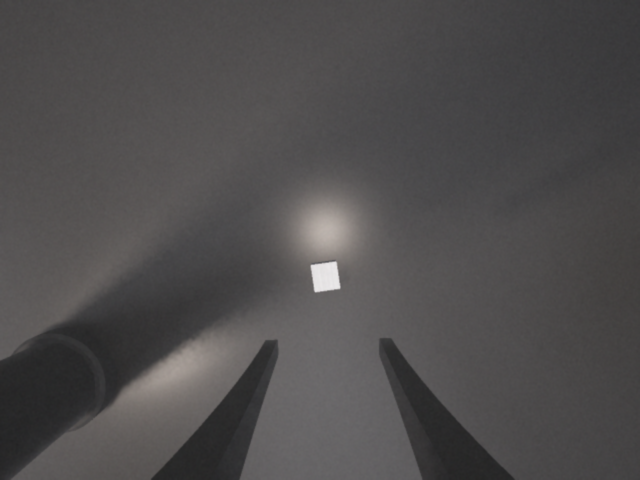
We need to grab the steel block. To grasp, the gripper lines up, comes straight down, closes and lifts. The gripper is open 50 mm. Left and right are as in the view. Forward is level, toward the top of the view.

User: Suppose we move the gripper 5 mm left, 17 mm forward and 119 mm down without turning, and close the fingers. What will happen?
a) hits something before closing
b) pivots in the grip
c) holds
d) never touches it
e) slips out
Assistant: d

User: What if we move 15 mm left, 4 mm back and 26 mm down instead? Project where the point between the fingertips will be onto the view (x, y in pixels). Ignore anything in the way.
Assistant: [301, 336]

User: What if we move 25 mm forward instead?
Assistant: [328, 296]

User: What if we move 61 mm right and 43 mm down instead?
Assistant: [426, 321]

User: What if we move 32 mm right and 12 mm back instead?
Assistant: [392, 371]

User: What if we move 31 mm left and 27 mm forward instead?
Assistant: [265, 292]

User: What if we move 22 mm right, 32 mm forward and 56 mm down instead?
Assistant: [361, 266]

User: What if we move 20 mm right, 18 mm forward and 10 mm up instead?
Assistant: [372, 316]

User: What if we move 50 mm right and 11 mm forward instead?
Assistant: [429, 325]
